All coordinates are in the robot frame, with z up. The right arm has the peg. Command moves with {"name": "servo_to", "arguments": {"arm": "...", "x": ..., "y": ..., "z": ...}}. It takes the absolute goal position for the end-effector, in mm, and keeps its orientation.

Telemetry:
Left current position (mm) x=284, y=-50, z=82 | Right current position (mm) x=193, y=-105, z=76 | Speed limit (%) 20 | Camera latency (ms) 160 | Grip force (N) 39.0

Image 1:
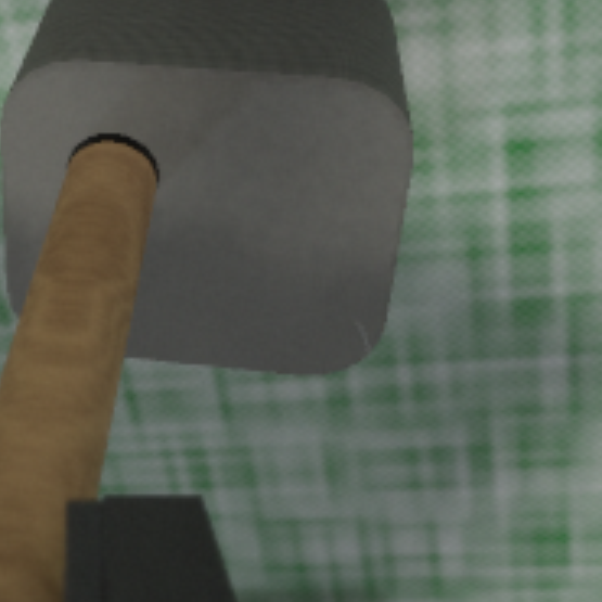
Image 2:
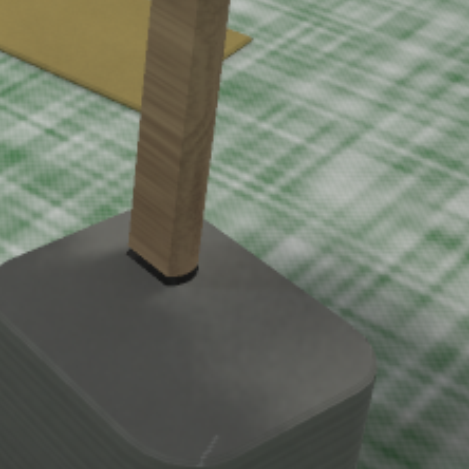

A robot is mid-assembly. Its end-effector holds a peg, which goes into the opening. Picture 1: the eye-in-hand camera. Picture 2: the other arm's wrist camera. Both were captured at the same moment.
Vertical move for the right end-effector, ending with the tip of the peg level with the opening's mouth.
{"name": "servo_to", "arguments": {"arm": "right", "x": 193, "y": -105, "z": 75}}
